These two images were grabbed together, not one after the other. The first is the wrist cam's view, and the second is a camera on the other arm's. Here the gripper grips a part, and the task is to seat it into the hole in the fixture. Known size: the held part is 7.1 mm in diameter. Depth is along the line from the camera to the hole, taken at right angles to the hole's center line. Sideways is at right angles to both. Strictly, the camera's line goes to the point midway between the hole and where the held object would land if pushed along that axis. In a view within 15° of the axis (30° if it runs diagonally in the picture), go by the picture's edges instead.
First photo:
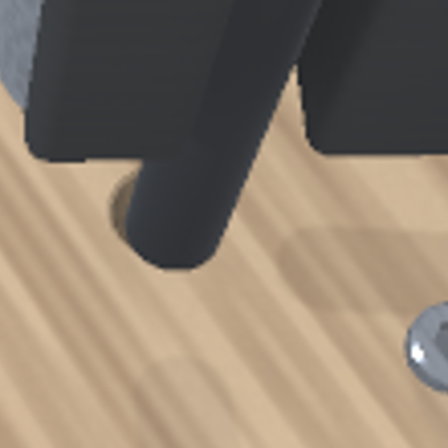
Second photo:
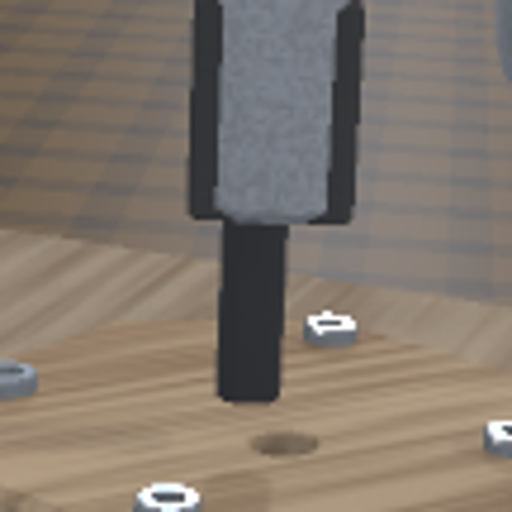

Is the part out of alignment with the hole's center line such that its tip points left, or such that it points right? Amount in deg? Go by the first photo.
0°

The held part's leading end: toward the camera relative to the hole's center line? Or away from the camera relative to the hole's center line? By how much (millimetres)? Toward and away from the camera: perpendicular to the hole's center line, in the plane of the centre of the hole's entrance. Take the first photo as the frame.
Toward, 4 mm

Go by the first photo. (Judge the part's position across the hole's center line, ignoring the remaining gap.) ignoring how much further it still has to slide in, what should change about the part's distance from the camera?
make it farther
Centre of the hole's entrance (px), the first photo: (161, 212)
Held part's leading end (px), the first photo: (173, 227)
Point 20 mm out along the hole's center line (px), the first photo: (206, 76)
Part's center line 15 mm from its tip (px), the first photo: (209, 124)
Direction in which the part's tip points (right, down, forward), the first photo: [-0.01, 0.44, 0.90]
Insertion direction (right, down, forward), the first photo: [-0.01, 0.44, 0.90]
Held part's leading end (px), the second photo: (247, 393)
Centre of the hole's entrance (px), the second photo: (282, 442)
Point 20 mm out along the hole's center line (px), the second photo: (290, 268)
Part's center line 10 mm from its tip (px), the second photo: (251, 306)
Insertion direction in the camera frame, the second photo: [-0.07, 0.95, 0.30]
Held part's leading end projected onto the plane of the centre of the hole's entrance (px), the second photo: (245, 440)
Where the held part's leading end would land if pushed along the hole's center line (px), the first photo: (162, 259)
